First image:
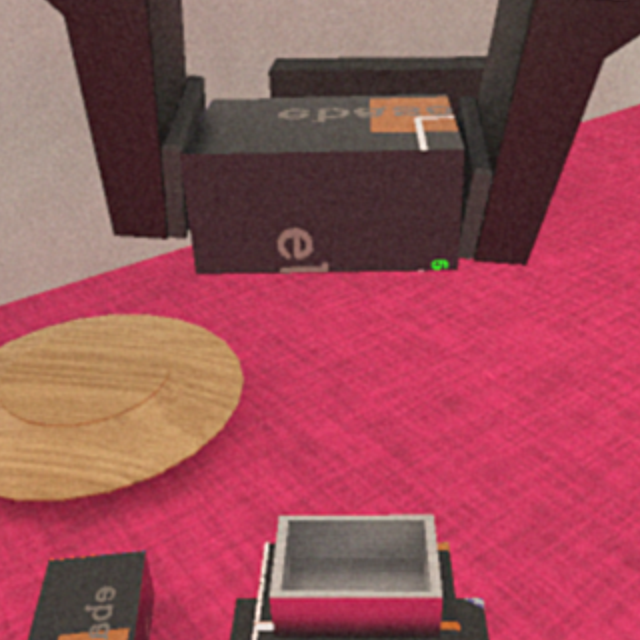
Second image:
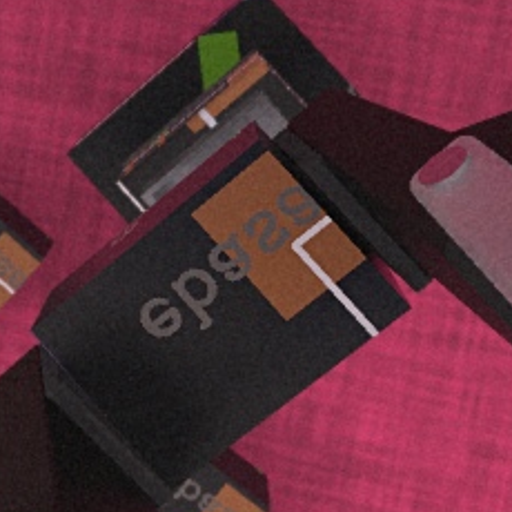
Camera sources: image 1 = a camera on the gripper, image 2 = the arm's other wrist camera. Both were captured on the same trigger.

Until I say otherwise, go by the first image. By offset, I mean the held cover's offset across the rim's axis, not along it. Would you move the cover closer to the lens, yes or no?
Yes

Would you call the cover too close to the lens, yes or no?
No

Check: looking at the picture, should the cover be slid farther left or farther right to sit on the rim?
Farther right
